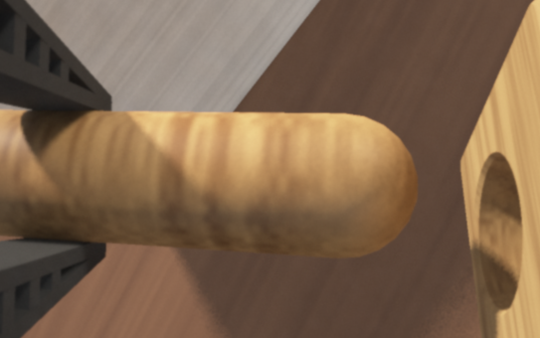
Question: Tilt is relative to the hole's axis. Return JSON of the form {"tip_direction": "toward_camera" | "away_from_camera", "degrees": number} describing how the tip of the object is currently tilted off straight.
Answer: {"tip_direction": "toward_camera", "degrees": 2}

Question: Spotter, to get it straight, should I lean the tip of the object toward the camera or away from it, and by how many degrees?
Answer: Away from the camera, 2°

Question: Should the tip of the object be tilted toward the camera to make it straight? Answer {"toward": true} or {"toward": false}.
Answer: {"toward": false}

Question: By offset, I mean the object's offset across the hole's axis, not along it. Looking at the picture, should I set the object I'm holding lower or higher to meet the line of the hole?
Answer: lower

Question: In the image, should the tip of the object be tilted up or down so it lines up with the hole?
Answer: up

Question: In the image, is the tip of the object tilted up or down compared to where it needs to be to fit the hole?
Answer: down

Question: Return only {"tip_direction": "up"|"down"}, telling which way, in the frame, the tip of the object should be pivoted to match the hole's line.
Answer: {"tip_direction": "up"}
